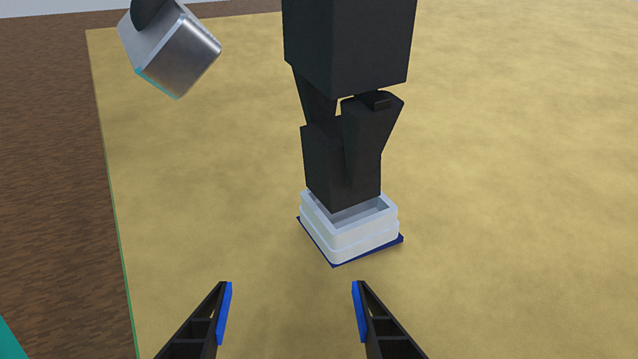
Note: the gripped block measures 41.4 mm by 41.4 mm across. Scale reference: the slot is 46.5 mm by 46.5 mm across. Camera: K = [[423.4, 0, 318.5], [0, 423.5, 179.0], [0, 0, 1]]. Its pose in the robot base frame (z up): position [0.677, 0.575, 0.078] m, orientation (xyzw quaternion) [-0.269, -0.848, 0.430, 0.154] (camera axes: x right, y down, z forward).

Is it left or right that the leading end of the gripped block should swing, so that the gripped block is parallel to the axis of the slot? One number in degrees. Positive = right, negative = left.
-2
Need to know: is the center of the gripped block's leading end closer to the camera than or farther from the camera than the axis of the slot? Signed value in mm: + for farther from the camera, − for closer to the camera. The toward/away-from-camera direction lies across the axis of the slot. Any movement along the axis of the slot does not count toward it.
-0.6
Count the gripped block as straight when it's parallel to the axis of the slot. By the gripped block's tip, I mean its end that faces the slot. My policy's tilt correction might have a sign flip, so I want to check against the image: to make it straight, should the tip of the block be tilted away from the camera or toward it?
The tip should be tilted away from the camera.
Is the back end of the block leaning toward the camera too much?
No
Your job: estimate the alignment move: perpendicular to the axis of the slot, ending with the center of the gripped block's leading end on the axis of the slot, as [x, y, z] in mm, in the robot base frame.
[-3.5, 2.0, 0.3]
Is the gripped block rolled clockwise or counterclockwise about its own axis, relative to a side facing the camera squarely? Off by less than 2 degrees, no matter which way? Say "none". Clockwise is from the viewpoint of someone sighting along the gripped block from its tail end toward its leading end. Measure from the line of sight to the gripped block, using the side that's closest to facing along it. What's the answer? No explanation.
Counterclockwise
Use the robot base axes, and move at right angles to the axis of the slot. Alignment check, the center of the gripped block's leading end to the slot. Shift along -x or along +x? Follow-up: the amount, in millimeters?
3.5 mm -x
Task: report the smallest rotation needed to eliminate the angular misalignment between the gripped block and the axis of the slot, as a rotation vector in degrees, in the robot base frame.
[-4, 1, 0]
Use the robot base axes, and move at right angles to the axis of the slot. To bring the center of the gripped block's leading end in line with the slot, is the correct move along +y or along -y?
+y
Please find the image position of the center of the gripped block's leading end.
(342, 190)
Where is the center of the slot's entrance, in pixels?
(347, 200)
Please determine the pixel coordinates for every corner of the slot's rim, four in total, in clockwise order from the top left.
(307, 193), (357, 175), (390, 207), (336, 229)
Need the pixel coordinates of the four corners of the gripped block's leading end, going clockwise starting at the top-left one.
(306, 186), (351, 169), (380, 195), (331, 214)
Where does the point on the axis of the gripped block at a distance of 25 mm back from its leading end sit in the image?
(340, 162)
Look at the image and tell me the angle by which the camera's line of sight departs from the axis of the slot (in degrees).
49
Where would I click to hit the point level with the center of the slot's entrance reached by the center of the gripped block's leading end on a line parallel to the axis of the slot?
(342, 200)
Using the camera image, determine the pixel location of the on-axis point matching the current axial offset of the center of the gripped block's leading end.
(347, 190)
